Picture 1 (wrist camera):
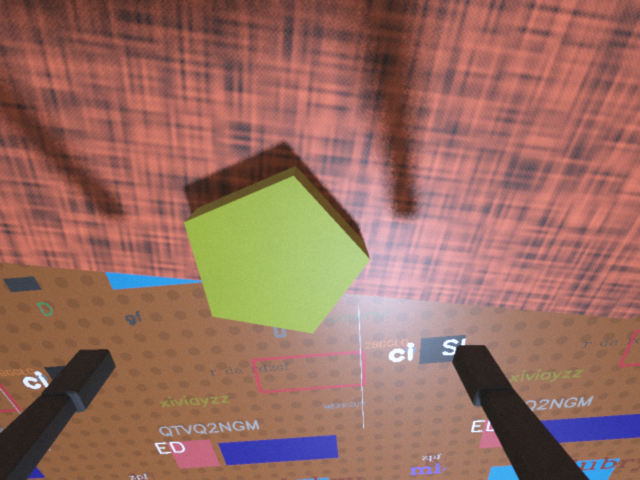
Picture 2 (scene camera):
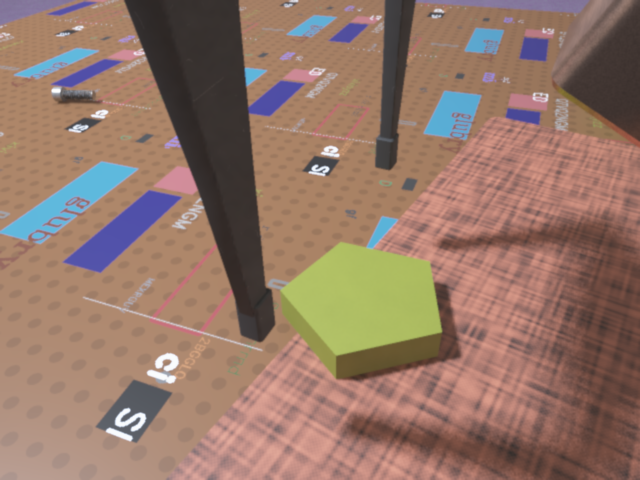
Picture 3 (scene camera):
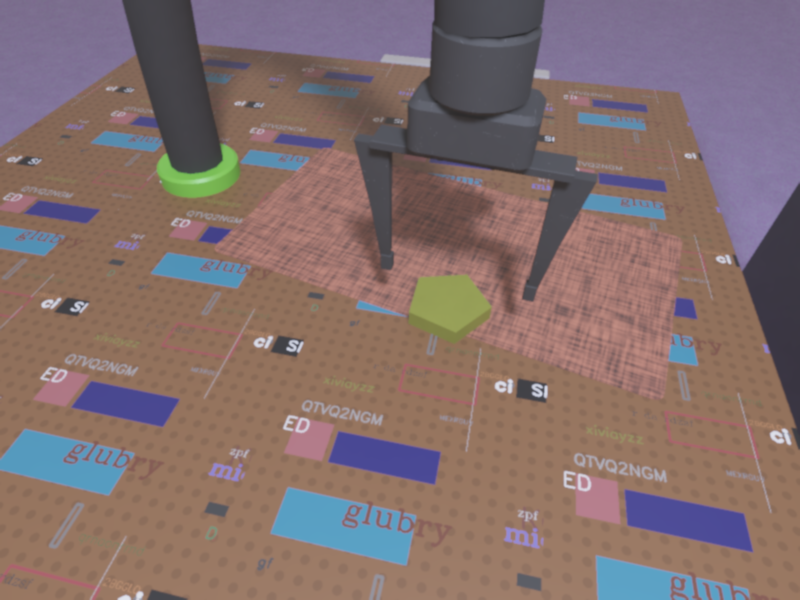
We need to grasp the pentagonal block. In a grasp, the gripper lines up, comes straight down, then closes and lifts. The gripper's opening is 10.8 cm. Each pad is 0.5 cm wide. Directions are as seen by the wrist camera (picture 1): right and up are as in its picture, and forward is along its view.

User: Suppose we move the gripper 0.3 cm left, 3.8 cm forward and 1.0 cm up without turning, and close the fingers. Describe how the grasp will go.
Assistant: It's held firmly, and lifts cleanly.

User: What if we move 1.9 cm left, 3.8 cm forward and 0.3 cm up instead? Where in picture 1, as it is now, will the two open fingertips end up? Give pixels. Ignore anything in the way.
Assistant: (128, 319) and (374, 316)

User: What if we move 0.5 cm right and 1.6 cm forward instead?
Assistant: (155, 341) and (448, 338)
